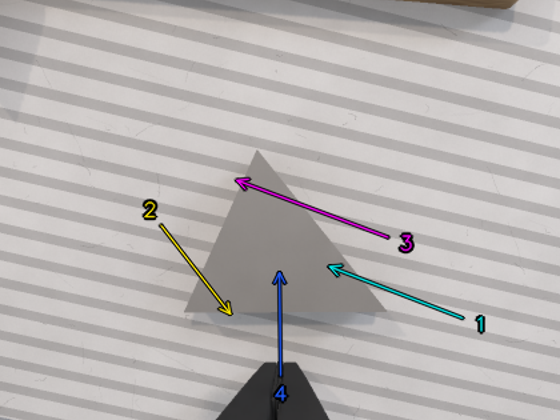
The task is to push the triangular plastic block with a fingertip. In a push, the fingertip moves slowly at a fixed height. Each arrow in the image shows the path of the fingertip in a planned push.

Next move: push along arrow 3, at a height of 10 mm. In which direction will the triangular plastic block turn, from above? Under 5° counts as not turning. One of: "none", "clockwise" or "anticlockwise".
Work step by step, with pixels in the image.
The push goes from [388, 237] to [237, 180].
In the image, it goes mostly left.
The center of mass is at [277, 256].
The push's line passes above the center of mass.
Pushing left, above the center of mass, turns it counterclockwise.
Answer: anticlockwise
